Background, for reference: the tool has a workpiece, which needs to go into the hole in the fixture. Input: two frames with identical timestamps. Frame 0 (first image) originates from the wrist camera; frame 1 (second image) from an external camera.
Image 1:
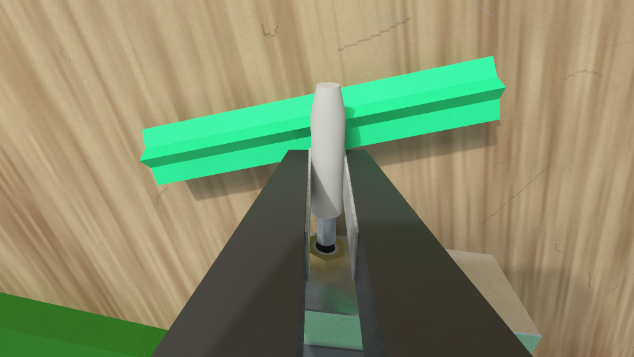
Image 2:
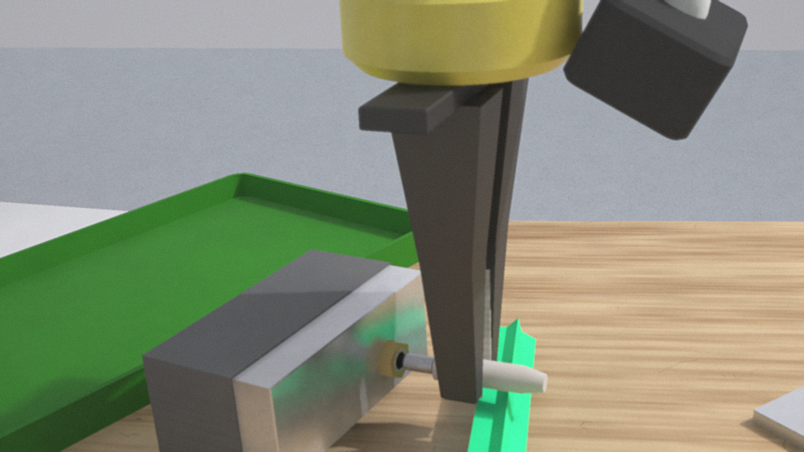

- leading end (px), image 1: [326, 242]
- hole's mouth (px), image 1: [325, 246]
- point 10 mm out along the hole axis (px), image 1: [331, 218]
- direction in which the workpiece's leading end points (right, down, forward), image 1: [0.00, 0.89, 0.46]
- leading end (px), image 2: [404, 361]
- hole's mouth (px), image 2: [400, 360]
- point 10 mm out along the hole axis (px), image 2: [427, 366]
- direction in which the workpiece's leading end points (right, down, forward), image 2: [-0.93, -0.10, 0.36]
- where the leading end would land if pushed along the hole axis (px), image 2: [400, 360]
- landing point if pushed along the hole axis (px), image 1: [325, 246]

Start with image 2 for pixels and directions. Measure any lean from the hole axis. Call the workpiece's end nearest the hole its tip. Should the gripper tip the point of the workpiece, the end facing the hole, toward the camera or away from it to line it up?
Away from it

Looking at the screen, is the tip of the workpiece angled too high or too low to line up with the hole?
Too low

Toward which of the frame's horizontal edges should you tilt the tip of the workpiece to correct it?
Toward the top edge

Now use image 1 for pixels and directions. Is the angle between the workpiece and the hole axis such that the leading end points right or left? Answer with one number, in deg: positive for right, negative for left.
+9

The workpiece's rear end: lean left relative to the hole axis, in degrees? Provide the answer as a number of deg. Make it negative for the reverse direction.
+9
